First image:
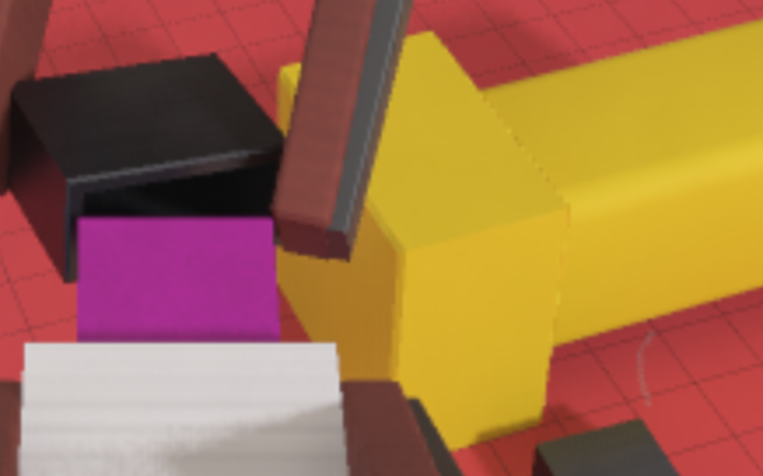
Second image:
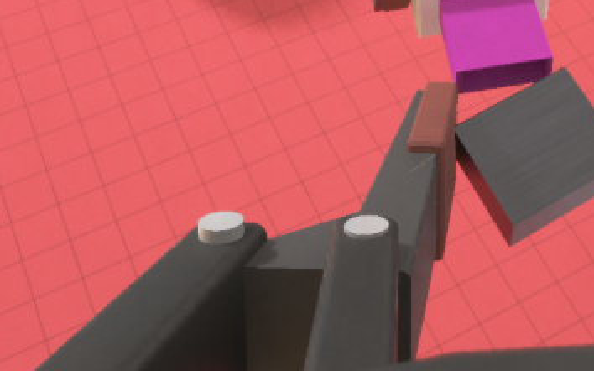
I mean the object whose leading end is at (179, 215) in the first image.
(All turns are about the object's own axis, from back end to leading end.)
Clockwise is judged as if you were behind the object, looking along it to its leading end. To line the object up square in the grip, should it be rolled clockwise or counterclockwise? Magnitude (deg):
counterclockwise, 3 deg

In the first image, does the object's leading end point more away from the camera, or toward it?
toward
